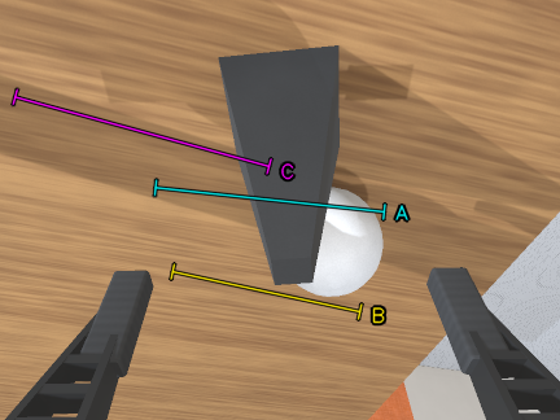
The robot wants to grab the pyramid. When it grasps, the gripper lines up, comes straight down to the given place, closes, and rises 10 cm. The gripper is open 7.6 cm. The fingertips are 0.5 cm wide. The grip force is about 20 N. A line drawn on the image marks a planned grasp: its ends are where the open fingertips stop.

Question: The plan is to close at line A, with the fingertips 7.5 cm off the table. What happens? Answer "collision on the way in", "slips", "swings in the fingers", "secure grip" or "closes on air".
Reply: secure grip
